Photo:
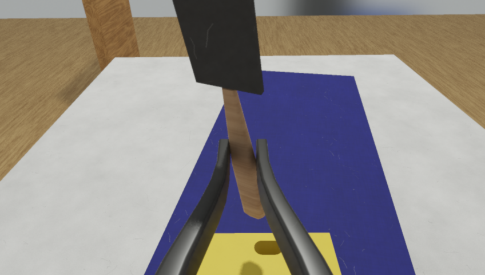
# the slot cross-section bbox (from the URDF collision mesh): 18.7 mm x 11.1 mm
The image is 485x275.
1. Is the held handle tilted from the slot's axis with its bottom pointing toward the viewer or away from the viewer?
Away
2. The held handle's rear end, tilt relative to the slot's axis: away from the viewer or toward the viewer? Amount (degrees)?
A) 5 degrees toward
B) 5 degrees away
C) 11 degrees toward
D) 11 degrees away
C
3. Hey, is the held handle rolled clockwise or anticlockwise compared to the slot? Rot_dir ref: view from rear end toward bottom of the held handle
Clockwise
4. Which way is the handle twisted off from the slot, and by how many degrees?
Clockwise, 28°
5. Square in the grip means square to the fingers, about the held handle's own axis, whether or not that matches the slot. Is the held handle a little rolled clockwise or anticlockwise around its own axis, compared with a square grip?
Clockwise
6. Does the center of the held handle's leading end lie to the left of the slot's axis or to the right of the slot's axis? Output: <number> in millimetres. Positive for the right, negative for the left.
-9.3
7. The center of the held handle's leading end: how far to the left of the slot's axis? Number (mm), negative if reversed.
9.3
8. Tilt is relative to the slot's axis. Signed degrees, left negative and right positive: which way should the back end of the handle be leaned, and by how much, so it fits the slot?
+7°
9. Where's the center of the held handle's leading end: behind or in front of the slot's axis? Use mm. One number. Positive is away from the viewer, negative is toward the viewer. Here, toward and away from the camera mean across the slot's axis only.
0.8
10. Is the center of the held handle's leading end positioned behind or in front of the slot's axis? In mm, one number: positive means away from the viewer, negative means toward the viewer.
0.8
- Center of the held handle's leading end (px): [255, 215]
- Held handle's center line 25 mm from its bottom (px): [250, 190]
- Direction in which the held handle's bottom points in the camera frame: [0.14, 0.71, 0.69]
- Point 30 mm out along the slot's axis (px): [270, 216]
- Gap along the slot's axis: 29.5 mm
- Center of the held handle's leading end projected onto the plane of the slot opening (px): [254, 245]
